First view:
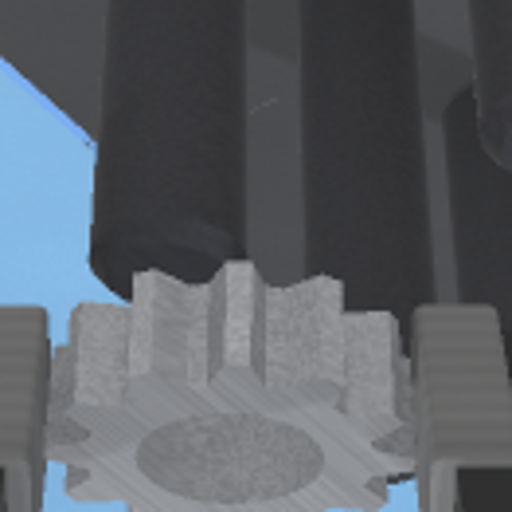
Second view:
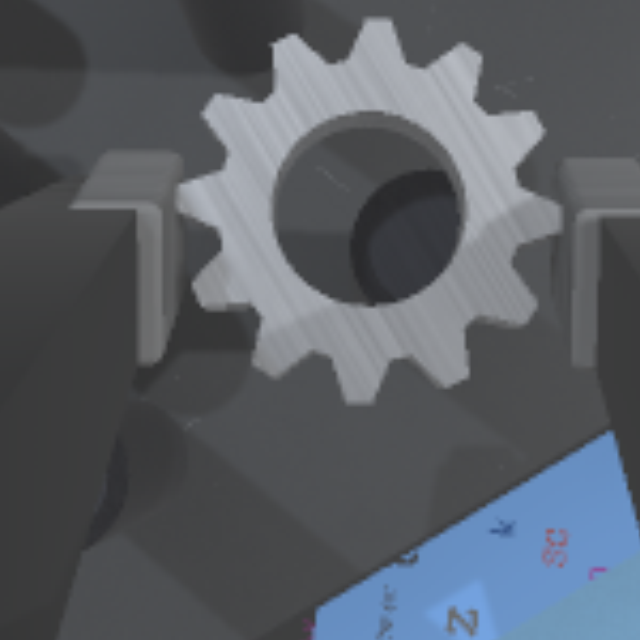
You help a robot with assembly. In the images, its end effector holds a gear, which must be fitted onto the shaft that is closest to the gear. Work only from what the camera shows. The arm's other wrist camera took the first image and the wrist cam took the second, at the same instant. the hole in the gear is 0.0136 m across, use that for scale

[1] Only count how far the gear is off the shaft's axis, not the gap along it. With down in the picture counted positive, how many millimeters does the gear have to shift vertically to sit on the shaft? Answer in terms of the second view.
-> 1.7 mm
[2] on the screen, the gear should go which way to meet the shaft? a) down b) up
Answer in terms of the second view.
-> a
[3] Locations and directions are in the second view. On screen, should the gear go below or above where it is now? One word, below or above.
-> below
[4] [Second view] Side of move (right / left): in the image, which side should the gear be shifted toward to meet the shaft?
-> Right
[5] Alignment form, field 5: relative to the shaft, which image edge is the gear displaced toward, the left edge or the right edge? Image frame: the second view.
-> Left edge
